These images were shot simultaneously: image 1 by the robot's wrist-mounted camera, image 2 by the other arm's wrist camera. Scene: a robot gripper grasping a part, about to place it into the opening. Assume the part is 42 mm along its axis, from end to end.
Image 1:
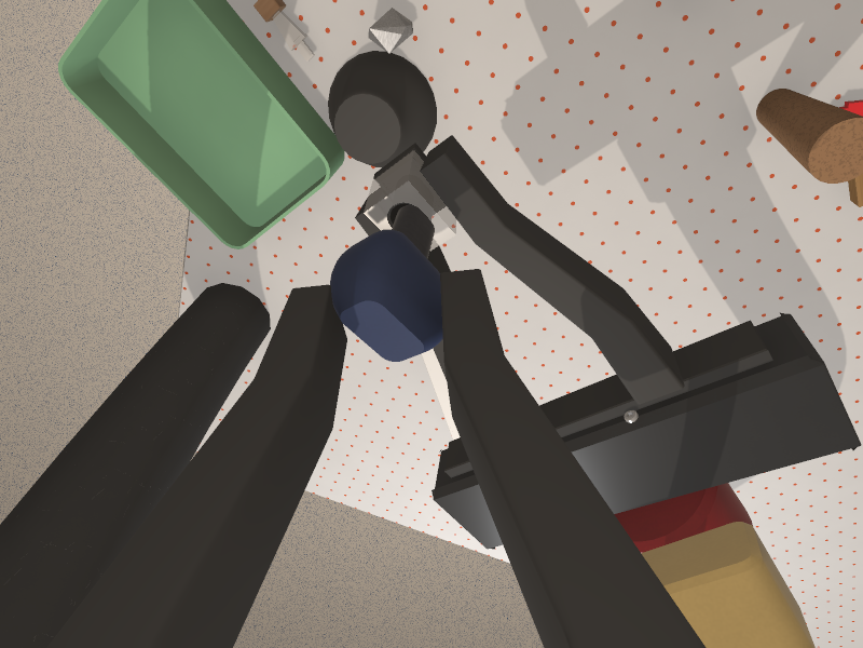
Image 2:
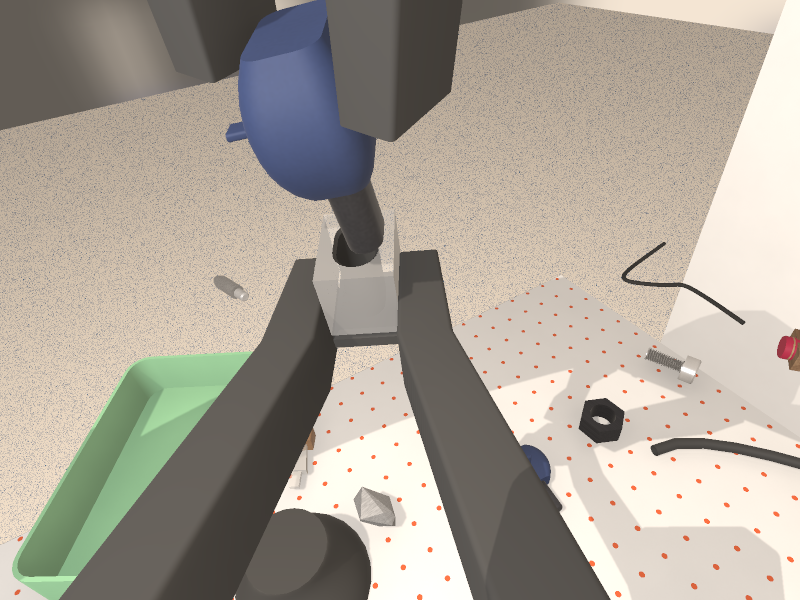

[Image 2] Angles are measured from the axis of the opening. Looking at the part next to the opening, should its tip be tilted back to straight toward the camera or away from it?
Its tip should be tilted back away from the camera.
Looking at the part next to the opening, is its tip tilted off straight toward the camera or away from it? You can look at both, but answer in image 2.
Its tip is tilted off toward the camera.
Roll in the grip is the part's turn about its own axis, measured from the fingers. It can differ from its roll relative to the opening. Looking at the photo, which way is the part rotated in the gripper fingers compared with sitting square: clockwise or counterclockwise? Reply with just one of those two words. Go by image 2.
counterclockwise
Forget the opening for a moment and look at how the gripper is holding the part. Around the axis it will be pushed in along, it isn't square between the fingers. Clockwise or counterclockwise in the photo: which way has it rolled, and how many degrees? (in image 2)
counterclockwise, 31.5 degrees
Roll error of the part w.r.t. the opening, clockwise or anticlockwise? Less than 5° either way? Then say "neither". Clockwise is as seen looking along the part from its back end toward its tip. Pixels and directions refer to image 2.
neither
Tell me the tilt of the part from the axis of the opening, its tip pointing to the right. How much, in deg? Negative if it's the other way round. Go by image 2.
+7.4
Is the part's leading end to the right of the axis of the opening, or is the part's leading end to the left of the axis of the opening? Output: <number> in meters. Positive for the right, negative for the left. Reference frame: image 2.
+0.003
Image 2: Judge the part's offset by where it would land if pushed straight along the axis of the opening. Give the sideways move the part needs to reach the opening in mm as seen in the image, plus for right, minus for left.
-3 mm
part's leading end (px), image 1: (416, 221)
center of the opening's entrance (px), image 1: (410, 224)
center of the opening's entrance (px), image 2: (356, 243)
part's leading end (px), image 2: (367, 234)
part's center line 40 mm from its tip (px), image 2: (294, 44)
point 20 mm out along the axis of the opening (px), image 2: (337, 164)
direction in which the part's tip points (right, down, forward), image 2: [0.22, 0.64, 0.74]
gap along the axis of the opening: 0.002 m
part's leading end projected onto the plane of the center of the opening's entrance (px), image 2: (368, 241)
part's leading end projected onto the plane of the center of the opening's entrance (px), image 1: (416, 218)
